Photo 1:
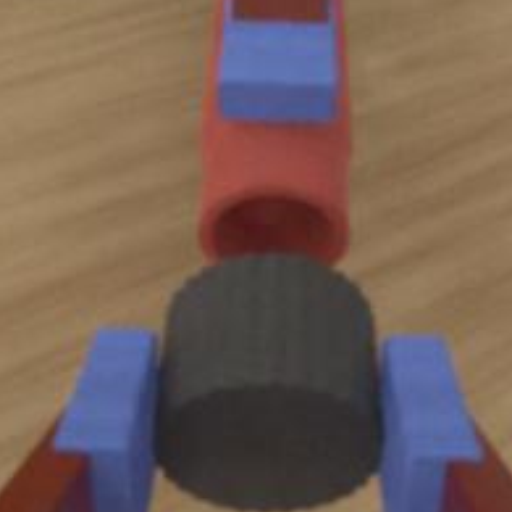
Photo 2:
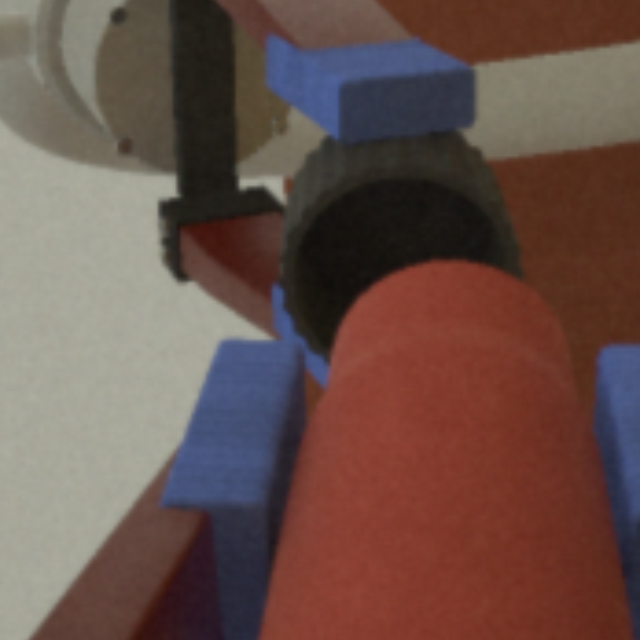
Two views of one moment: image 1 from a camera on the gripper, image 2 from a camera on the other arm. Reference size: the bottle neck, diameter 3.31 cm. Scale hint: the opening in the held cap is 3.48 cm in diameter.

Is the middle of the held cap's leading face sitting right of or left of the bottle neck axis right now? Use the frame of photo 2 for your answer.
Left
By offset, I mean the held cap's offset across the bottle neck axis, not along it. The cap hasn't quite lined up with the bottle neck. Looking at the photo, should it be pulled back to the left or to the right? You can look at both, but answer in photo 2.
It should be pulled back to the right.
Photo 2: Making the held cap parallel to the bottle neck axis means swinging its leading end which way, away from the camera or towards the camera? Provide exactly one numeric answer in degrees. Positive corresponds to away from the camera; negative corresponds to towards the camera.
0.5
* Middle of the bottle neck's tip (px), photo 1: (273, 239)
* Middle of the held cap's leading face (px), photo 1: (270, 328)
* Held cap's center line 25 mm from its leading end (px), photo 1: (268, 438)
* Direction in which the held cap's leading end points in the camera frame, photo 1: [-0.01, -0.70, 0.71]
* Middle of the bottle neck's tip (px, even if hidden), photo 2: (451, 367)
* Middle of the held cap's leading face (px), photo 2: (401, 279)
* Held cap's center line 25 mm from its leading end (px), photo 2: (395, 223)
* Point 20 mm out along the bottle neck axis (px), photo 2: (452, 307)
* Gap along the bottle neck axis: 29.8 mm
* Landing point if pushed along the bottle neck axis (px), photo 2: (392, 365)
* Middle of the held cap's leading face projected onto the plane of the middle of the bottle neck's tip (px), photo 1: (273, 212)
